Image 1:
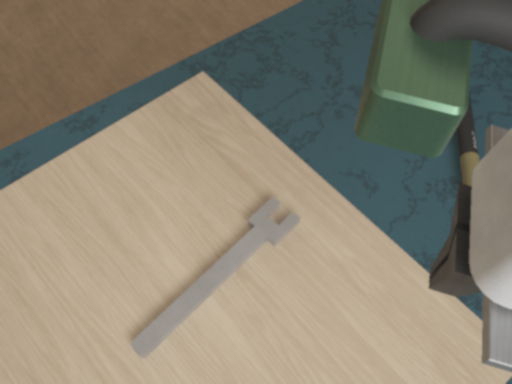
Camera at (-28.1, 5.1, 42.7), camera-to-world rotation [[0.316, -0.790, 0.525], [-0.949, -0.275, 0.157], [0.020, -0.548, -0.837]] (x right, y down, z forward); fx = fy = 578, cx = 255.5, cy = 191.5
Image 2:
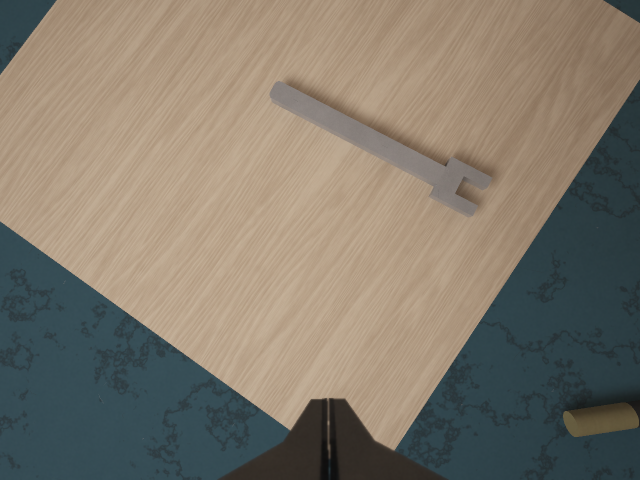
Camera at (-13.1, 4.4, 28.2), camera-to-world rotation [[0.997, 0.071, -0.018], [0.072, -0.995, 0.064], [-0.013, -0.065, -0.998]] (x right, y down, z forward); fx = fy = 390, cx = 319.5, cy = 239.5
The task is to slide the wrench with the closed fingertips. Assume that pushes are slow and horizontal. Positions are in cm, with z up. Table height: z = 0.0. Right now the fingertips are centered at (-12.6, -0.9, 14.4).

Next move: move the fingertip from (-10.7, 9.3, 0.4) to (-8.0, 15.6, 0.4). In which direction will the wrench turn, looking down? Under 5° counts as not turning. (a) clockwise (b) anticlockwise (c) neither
b
